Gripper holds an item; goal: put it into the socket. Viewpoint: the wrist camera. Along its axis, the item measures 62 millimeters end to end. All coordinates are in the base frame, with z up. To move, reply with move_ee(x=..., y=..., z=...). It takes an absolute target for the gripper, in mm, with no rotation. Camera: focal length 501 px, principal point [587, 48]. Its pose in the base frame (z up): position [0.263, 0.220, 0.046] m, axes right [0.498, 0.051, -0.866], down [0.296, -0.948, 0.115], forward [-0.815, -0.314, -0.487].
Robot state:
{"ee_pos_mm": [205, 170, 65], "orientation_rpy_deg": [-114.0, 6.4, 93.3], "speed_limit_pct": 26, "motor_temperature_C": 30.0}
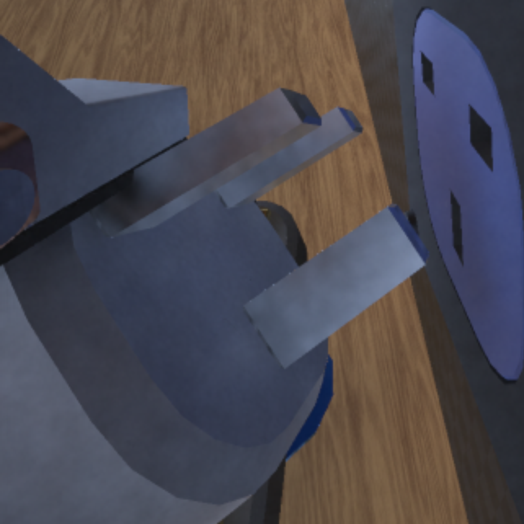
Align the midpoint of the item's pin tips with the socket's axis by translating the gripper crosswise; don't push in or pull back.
move_ee(x=209, y=171, z=65)
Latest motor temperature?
30.0 C
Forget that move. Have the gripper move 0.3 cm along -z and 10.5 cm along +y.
move_ee(x=205, y=275, z=62)
